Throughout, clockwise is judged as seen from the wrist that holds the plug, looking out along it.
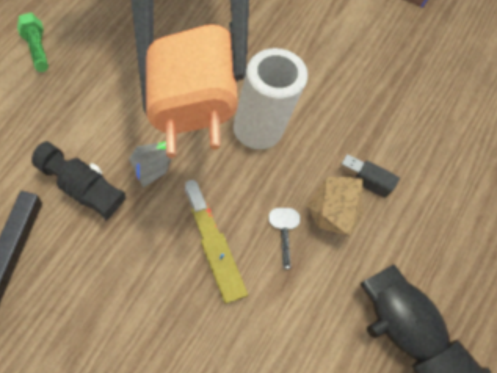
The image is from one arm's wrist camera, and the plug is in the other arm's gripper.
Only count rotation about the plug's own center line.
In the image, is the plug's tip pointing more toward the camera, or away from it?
Toward
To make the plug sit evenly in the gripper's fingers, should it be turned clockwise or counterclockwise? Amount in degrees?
12° clockwise
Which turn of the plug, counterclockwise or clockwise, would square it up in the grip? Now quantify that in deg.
12° clockwise
